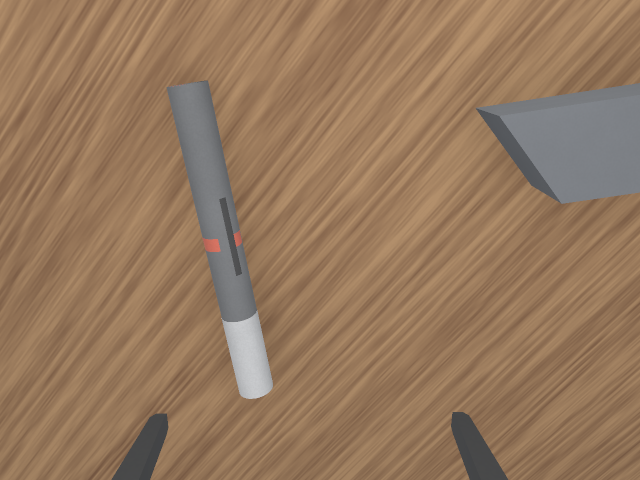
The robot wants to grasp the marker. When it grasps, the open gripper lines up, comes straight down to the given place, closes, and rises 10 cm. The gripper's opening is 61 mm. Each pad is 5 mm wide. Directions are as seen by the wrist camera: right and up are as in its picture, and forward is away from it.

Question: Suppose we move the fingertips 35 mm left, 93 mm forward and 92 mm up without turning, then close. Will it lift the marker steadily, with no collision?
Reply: Yes.
